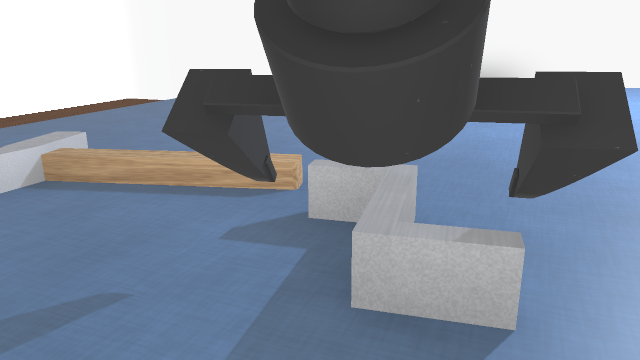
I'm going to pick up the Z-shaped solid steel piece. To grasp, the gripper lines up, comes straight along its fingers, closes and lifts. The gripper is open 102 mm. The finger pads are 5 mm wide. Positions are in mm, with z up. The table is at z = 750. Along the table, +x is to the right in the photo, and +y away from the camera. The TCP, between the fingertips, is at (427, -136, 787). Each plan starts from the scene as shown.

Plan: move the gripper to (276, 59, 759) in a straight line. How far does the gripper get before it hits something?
About 54 mm

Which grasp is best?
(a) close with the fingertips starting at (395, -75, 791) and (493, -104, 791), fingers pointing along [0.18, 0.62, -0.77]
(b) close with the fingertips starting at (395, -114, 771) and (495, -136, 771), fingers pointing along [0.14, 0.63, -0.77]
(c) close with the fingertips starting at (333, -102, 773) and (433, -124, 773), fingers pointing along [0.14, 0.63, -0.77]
(b)

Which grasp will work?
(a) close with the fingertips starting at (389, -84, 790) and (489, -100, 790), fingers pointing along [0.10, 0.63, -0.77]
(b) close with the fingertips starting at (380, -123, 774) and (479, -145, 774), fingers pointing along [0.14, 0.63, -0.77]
(b)

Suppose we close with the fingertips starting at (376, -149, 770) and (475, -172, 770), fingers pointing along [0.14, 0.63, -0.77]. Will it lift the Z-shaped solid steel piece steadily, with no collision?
No

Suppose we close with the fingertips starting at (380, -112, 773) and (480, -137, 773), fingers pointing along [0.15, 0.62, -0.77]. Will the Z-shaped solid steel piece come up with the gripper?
Yes
